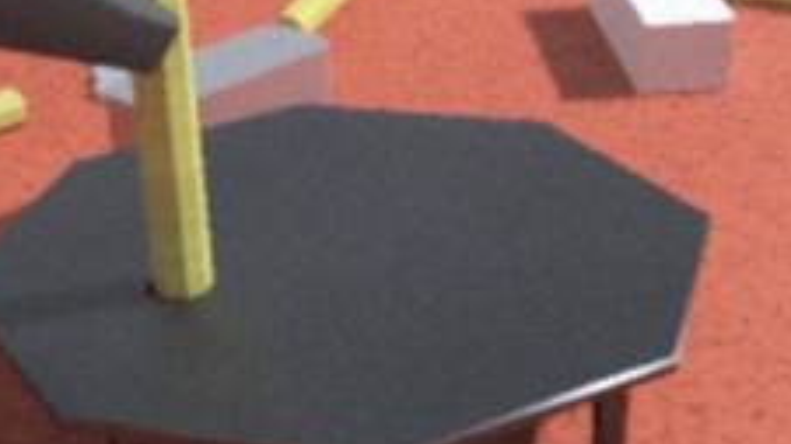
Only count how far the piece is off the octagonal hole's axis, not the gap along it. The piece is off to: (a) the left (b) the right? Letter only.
b
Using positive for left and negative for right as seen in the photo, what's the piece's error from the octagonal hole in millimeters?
-1.3 mm
